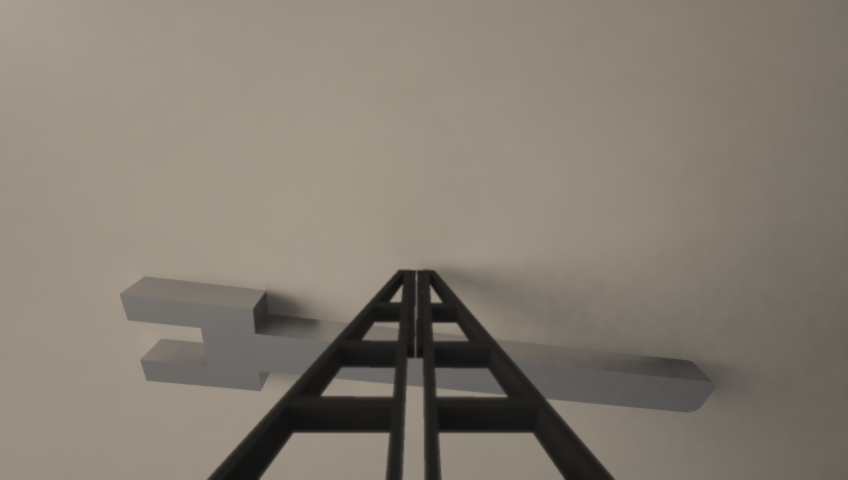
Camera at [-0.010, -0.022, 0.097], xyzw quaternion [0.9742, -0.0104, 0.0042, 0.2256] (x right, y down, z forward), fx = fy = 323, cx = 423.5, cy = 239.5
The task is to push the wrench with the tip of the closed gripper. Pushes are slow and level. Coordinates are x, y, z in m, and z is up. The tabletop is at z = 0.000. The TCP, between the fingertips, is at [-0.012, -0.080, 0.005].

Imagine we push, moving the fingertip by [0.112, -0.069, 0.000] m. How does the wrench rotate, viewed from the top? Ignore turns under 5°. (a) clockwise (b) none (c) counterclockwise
a

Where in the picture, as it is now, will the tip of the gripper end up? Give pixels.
[680, 405]

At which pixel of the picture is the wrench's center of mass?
[414, 358]
